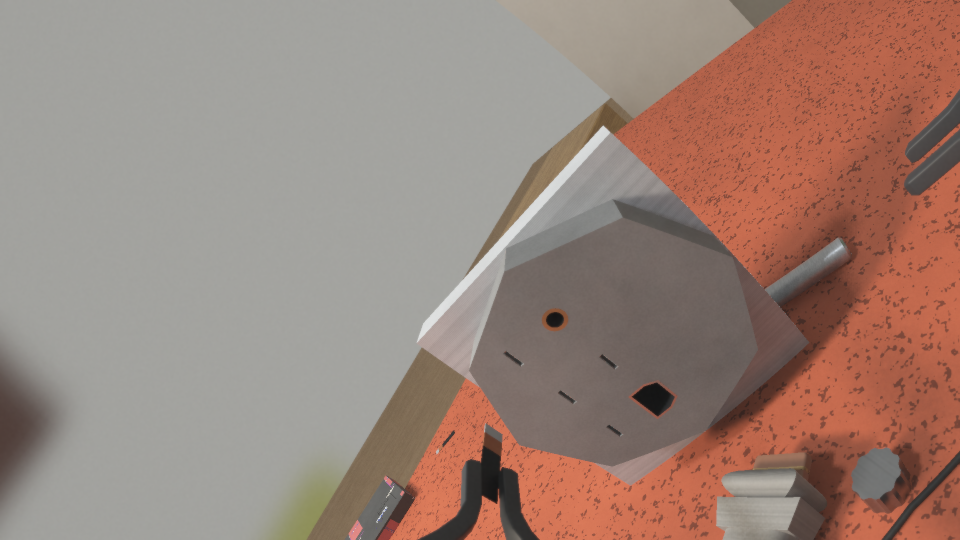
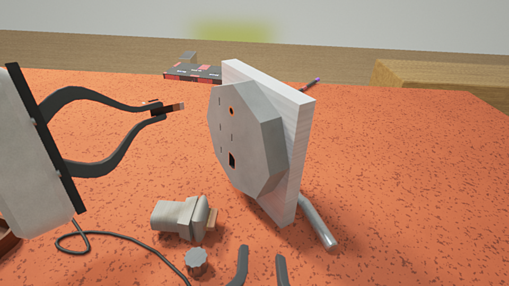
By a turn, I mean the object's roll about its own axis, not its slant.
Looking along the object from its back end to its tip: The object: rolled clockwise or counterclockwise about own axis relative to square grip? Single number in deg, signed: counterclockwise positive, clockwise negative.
-21
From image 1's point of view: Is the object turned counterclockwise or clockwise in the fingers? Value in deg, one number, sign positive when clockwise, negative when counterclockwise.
21
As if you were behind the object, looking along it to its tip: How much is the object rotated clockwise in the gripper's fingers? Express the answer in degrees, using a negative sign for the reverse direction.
21
